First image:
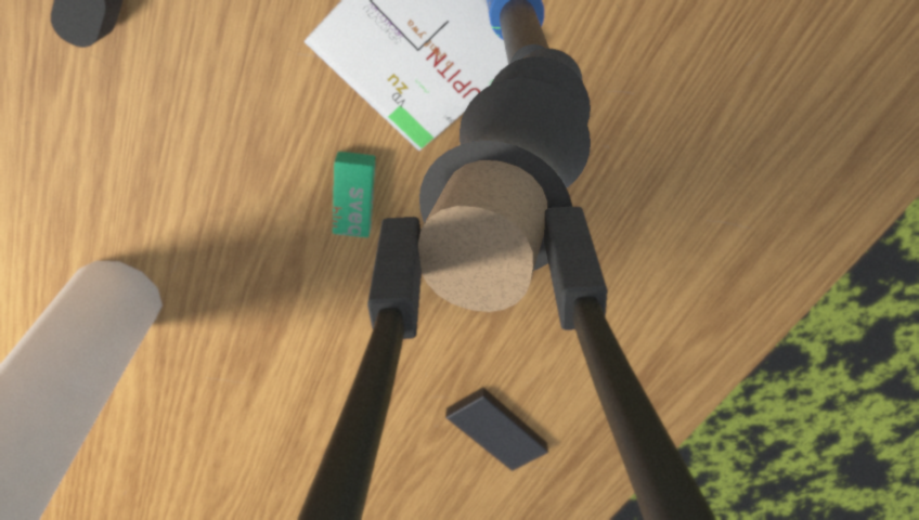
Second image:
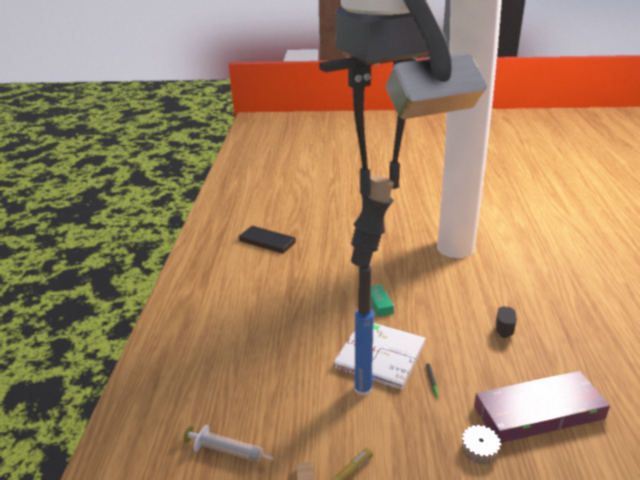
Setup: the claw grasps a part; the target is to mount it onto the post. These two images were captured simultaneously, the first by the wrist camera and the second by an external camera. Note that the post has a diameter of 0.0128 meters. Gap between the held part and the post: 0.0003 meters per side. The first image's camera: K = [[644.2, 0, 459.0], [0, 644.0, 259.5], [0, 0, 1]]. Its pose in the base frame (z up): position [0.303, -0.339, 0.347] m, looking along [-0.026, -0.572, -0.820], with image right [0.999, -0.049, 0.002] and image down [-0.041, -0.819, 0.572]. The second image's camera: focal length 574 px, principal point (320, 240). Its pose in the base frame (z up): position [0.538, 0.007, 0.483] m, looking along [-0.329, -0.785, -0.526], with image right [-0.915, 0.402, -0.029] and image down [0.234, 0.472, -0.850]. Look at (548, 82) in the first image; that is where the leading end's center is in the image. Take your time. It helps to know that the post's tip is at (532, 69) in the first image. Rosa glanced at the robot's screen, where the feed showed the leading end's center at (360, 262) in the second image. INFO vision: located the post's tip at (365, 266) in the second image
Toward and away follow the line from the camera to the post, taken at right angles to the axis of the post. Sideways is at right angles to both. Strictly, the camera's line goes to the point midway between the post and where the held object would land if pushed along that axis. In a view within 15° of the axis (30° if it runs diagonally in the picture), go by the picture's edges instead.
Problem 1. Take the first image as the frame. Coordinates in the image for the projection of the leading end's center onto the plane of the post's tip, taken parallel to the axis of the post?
(546, 77)

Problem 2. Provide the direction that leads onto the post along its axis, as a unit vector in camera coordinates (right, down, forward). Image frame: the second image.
[0.03, 0.85, 0.53]

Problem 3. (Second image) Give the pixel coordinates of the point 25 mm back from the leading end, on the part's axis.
(366, 239)

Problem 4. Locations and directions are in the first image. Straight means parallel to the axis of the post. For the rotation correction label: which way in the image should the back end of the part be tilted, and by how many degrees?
Right, 15.1°

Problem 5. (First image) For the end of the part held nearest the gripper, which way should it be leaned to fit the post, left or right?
right

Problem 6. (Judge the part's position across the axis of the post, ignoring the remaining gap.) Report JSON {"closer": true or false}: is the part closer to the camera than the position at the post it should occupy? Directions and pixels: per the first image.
{"closer": false}

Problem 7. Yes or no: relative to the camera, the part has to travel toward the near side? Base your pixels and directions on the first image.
Yes

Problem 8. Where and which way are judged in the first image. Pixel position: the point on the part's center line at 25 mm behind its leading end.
(532, 119)

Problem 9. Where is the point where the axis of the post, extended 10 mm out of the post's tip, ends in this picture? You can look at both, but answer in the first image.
(536, 81)

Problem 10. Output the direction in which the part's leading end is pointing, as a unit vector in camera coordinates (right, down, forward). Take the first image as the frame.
[0.26, -0.59, 0.77]

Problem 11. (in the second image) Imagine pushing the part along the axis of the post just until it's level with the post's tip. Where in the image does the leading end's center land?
(360, 265)

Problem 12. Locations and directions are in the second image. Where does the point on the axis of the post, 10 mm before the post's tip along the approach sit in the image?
(365, 257)

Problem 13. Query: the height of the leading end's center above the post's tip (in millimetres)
3.4
